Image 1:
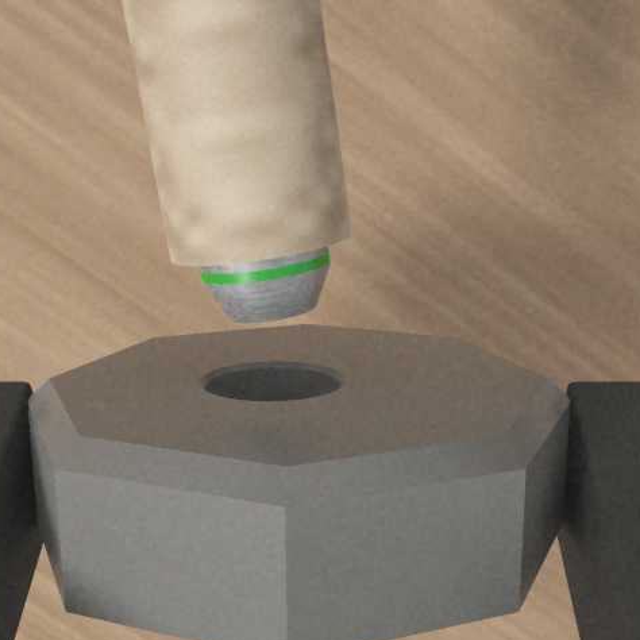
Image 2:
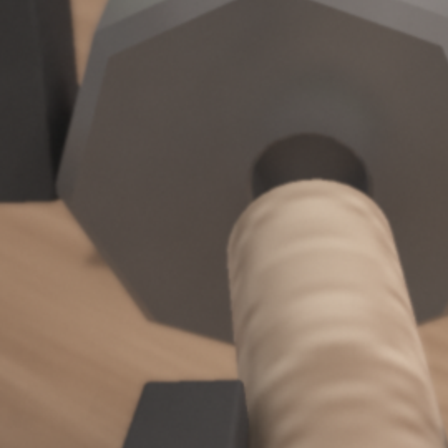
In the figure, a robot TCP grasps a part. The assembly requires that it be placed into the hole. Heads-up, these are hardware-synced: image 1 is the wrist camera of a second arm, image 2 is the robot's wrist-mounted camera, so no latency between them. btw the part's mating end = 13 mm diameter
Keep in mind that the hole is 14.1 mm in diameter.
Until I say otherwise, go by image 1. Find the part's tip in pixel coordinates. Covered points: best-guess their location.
[272, 311]

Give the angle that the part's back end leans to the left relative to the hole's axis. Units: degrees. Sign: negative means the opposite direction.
8

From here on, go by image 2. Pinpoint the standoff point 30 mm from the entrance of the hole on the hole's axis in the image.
[295, 345]

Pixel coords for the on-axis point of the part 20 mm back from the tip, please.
[323, 323]

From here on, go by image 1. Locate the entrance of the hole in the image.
[272, 379]

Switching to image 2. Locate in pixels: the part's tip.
[305, 220]

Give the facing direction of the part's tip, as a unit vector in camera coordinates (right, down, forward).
[-0.13, -0.61, 0.78]

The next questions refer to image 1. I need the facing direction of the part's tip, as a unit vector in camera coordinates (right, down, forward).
[0.14, 0.95, 0.26]

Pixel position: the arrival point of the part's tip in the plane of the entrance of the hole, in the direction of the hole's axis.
[274, 380]

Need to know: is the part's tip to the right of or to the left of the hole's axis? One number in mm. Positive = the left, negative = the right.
-0.1

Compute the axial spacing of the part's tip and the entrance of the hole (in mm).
7.3 mm

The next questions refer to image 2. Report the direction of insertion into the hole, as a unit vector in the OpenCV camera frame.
[0.01, -0.62, 0.78]

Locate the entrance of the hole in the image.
[309, 189]

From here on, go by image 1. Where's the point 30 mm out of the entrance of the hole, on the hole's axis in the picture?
[267, 79]

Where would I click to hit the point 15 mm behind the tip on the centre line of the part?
[248, 163]

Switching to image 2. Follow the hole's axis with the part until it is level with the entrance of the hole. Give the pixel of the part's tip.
[308, 187]

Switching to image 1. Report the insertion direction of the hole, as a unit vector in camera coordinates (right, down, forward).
[0.00, 0.97, 0.26]

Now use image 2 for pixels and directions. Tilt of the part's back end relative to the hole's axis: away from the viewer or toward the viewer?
Toward

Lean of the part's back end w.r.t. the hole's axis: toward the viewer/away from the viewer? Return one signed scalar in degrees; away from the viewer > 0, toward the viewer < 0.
-2
